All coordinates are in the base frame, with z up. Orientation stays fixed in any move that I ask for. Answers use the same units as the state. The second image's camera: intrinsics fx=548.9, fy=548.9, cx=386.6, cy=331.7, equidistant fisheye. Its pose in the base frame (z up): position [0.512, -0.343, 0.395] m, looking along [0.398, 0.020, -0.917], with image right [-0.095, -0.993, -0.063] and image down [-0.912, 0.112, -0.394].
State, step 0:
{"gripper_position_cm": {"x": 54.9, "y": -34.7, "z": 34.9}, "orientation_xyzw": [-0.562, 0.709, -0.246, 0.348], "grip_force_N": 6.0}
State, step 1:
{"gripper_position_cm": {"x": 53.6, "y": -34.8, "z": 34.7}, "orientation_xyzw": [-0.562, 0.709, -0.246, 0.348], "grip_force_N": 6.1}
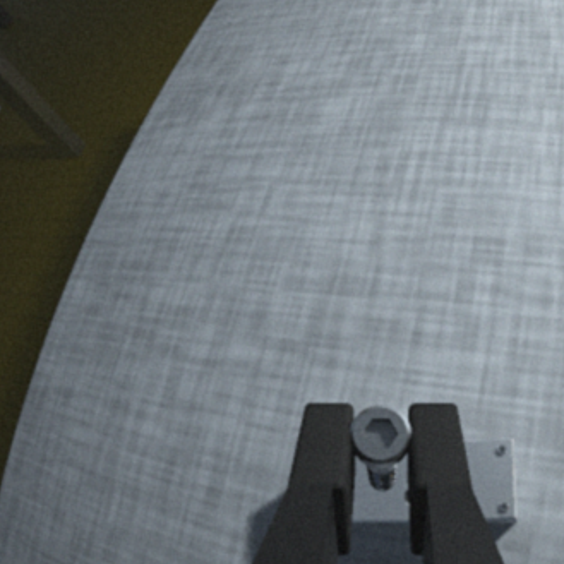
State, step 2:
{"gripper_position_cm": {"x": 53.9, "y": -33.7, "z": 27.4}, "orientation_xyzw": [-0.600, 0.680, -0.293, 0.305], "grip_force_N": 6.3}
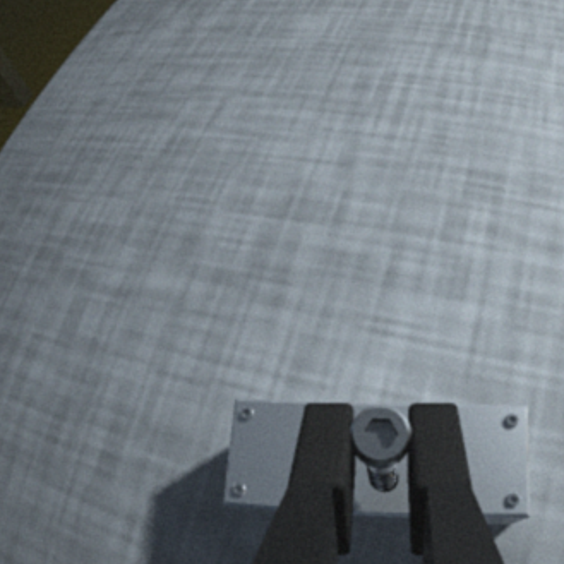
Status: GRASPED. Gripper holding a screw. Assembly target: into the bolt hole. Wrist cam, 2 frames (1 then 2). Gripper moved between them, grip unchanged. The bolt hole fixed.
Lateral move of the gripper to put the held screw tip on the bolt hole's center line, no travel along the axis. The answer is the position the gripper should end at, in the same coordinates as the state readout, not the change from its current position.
{"x": 54.0, "y": -33.7, "z": 27.4}
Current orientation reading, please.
[-0.600, 0.680, -0.293, 0.305]
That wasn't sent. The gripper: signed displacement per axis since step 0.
{"x": -1.0, "y": 1.0, "z": -7.5}
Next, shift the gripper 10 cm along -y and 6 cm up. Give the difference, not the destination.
{"x": 0.0, "y": -10.0, "z": 6.0}
